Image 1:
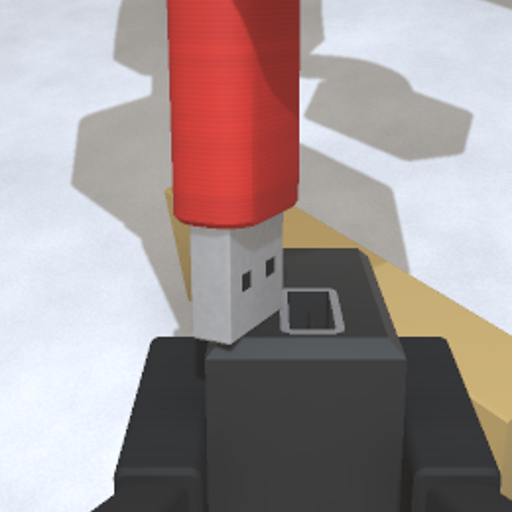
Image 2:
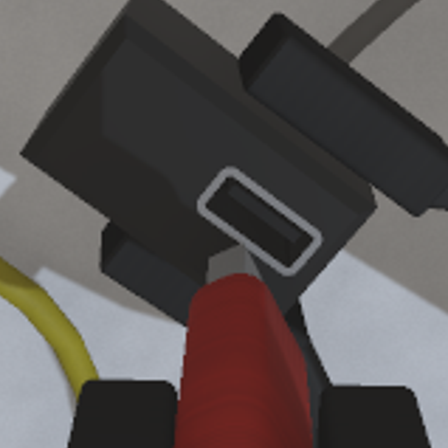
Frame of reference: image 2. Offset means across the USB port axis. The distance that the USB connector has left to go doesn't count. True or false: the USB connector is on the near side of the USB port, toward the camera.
False
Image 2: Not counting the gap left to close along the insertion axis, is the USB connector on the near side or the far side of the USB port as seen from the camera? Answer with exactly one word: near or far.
far
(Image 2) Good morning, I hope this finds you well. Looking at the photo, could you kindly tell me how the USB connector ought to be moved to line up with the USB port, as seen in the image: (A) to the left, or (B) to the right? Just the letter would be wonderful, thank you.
B
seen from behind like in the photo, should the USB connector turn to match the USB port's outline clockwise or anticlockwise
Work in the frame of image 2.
anticlockwise
